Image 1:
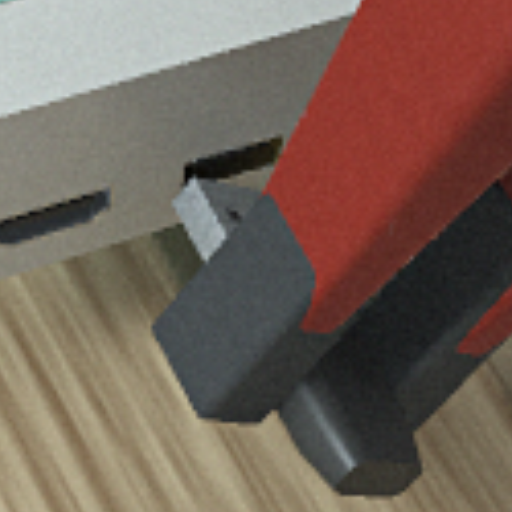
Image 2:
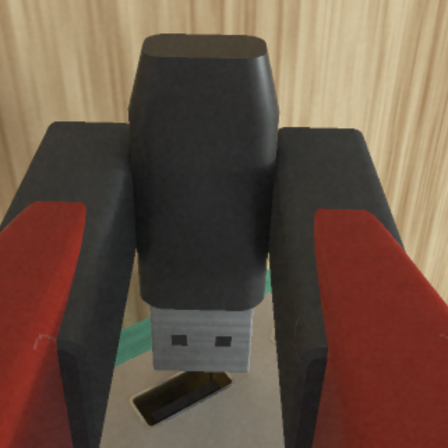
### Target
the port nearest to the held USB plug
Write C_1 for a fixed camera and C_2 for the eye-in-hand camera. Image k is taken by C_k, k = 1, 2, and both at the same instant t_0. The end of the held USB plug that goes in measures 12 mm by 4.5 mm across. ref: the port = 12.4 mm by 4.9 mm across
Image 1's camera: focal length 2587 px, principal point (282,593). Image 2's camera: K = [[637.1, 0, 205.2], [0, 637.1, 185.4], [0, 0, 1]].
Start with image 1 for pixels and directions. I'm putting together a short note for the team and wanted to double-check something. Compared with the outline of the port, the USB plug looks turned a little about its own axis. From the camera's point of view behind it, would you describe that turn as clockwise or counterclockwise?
Clockwise

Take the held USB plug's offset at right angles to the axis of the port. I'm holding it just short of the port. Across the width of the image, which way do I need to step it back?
To the right.
